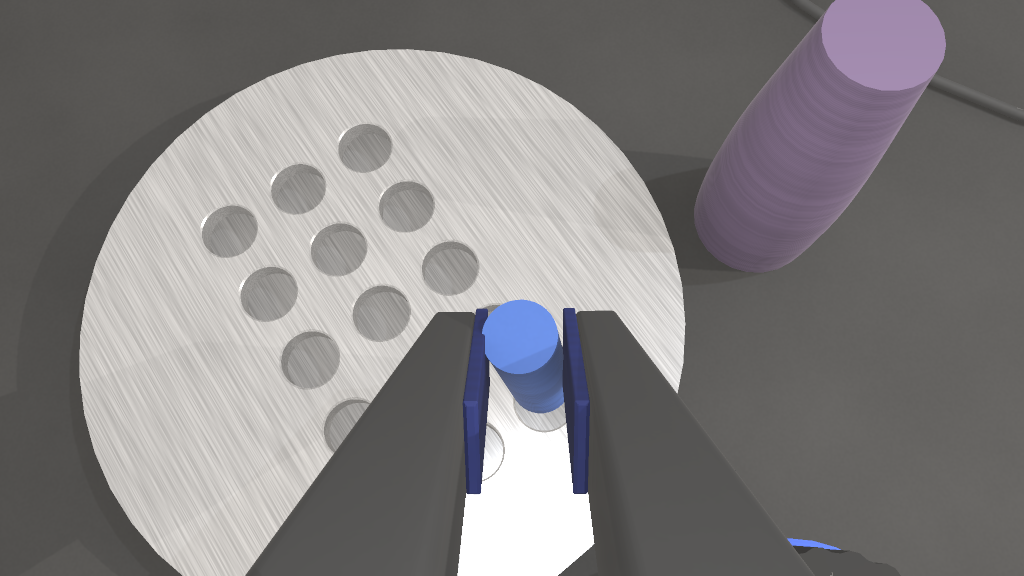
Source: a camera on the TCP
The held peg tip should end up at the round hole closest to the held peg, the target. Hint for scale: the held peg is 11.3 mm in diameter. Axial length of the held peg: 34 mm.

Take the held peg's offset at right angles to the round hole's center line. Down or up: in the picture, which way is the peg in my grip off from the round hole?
up
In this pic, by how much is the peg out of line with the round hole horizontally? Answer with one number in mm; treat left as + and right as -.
+0.9 mm
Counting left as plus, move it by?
-0.9 mm
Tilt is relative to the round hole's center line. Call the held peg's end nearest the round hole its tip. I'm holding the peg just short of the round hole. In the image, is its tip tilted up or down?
Down
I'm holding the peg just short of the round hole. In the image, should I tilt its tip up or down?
Up
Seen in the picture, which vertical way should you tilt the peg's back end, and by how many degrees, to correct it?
Down, 1.7°
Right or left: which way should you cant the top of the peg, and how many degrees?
Right, 6.2 degrees
